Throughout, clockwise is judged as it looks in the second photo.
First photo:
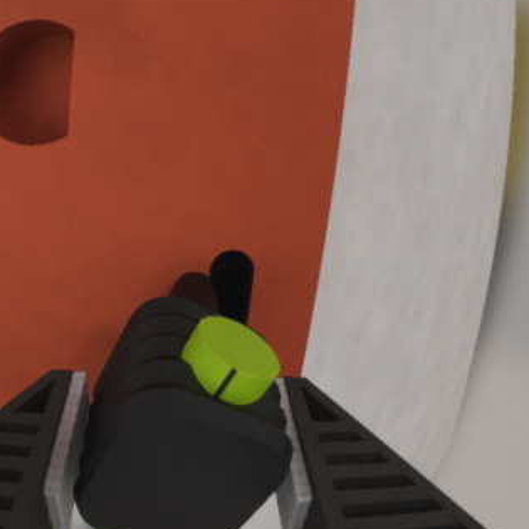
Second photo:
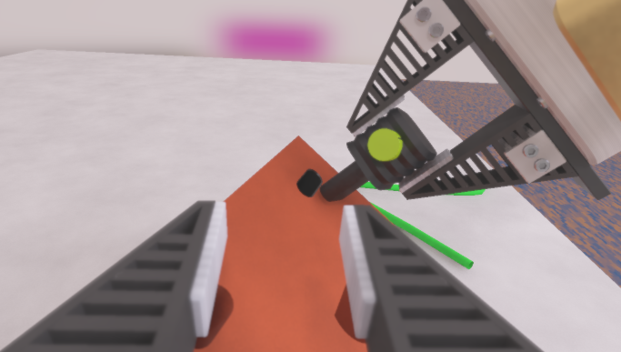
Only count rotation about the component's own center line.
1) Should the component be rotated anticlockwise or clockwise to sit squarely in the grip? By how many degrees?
anticlockwise, 25 degrees
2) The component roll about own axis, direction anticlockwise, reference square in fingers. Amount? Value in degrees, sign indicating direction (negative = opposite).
-25
